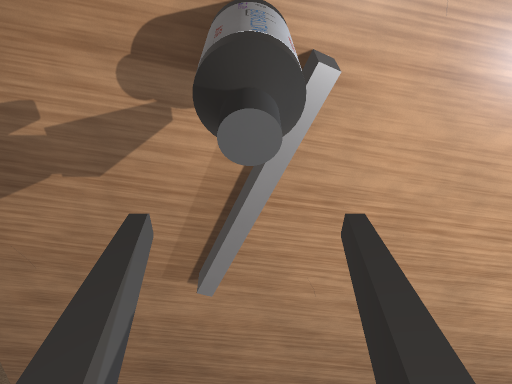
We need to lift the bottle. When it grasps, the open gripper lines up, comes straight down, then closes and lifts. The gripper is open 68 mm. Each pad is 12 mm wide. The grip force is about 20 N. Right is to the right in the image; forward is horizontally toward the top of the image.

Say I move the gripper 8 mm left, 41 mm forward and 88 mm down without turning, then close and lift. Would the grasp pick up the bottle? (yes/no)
no

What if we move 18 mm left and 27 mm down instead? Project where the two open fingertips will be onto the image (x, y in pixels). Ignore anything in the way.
[122, 179] and [287, 179]

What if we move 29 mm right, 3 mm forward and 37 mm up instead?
[227, 307] and [474, 306]

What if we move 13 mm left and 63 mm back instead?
[147, 324] and [295, 323]
